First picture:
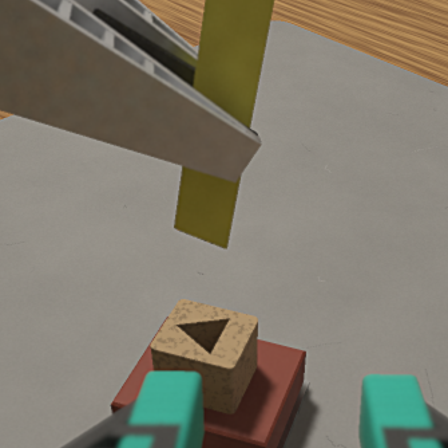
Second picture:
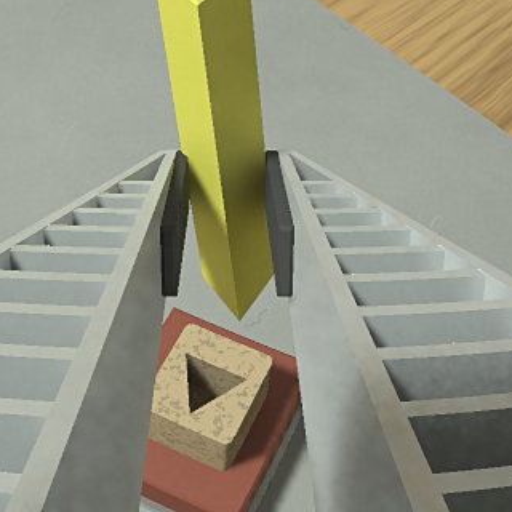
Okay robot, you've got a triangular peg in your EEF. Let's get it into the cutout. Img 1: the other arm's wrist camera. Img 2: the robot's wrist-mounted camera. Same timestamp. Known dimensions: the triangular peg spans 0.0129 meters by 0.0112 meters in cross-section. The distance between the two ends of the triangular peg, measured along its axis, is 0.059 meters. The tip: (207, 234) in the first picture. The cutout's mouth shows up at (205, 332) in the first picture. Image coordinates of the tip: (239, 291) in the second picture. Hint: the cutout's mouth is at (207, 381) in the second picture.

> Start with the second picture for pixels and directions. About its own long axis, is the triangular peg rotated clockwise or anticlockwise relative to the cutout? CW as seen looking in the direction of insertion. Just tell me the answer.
anticlockwise

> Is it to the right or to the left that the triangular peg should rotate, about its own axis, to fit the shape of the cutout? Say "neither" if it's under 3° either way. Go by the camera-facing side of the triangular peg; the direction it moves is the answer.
left

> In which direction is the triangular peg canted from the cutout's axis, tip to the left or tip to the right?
right

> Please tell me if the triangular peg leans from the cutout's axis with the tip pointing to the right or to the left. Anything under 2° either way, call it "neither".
right

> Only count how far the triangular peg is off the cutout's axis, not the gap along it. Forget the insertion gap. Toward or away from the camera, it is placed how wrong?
Too far away from the camera

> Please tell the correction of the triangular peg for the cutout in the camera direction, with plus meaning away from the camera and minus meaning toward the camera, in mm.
-1.6 mm

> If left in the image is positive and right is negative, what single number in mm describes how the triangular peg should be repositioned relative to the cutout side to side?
+5.3 mm

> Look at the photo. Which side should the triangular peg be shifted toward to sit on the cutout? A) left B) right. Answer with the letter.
A

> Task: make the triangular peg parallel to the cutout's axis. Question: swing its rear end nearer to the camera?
yes

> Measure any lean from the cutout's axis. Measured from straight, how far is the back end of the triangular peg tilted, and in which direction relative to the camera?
11.0°, away from the camera
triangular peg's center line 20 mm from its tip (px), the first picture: (222, 146)
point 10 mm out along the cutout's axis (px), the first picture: (203, 302)
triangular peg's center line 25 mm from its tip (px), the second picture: (225, 181)
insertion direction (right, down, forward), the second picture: [-0.03, 0.76, 0.65]
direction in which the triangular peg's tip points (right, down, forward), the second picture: [0.10, 0.86, 0.49]
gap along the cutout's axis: 34.1 mm
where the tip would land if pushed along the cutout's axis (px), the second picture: (233, 376)
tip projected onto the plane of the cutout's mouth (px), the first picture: (212, 346)
